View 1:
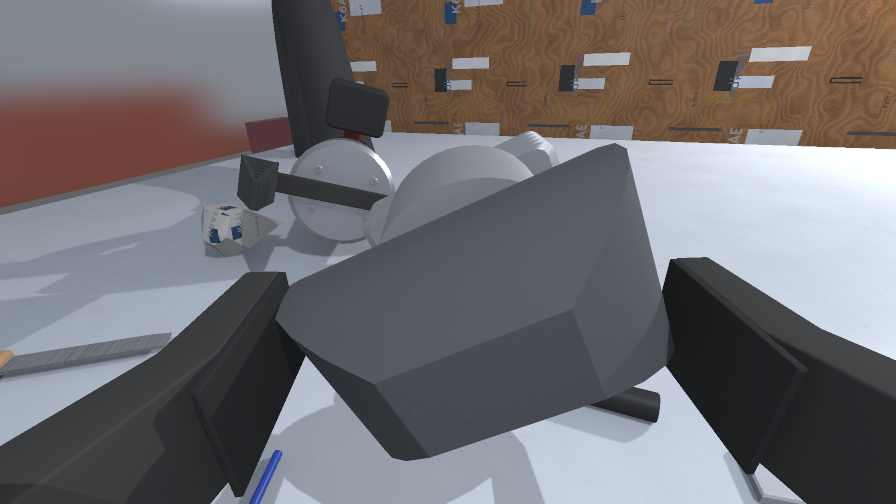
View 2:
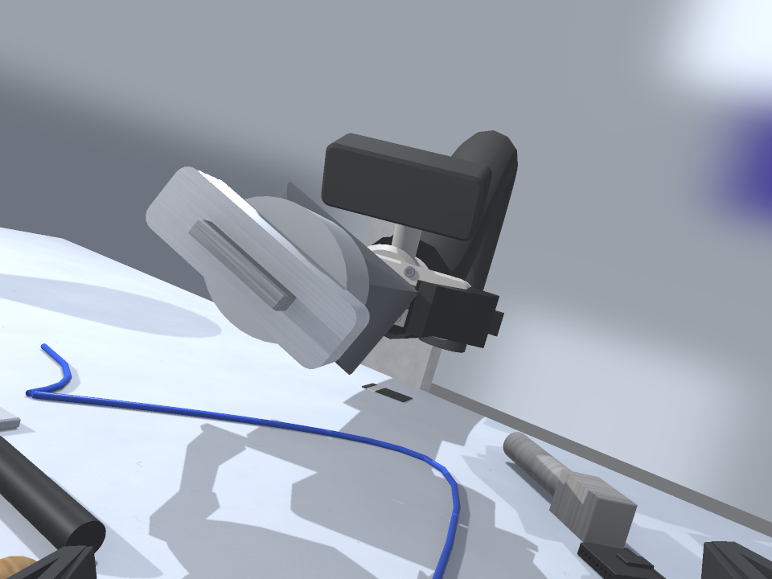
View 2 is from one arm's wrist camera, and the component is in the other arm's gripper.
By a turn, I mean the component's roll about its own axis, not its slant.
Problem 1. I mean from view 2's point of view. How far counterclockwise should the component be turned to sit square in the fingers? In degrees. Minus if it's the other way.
23.6

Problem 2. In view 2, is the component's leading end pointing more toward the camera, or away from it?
toward

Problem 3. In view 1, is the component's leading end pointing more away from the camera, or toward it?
away

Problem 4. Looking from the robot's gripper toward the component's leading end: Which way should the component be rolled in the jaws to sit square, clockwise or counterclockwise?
clockwise
